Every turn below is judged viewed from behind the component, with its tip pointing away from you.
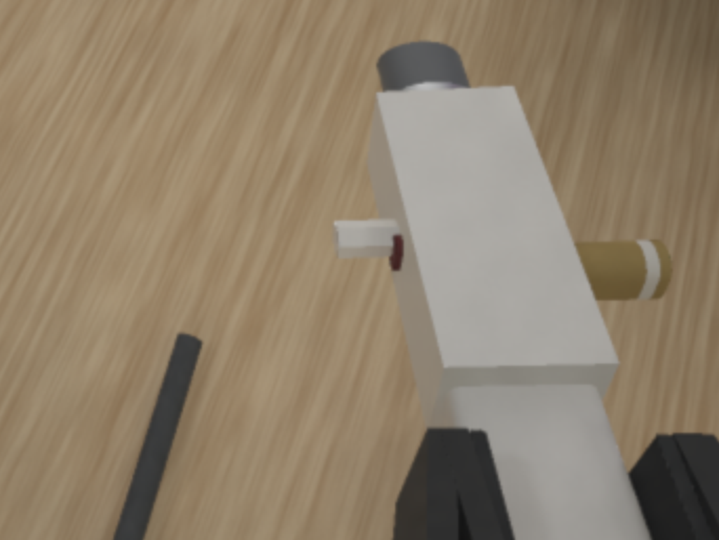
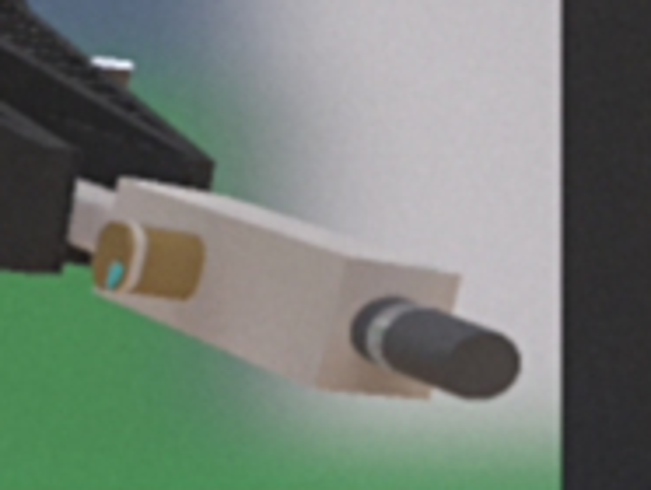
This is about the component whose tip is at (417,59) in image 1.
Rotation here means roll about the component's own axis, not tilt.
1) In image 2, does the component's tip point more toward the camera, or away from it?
toward
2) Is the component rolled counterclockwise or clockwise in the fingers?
counterclockwise
